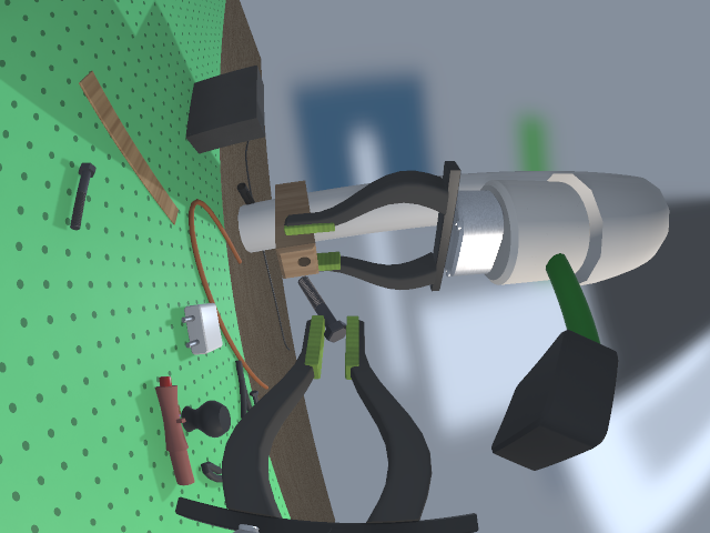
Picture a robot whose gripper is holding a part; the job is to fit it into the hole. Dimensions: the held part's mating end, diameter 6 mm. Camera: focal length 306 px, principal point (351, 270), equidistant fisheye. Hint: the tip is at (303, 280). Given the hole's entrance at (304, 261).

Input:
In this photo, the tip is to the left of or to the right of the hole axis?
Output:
Left

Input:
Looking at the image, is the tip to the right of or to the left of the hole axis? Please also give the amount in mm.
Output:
Left, 1.6 mm

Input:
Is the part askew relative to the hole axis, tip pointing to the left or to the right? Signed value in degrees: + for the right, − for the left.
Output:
-19

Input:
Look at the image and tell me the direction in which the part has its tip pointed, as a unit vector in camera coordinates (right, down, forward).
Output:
[-0.51, -0.63, 0.58]

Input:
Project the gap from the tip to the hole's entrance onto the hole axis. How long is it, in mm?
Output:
12.1 mm

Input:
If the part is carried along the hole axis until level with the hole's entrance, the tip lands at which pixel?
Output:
(301, 263)
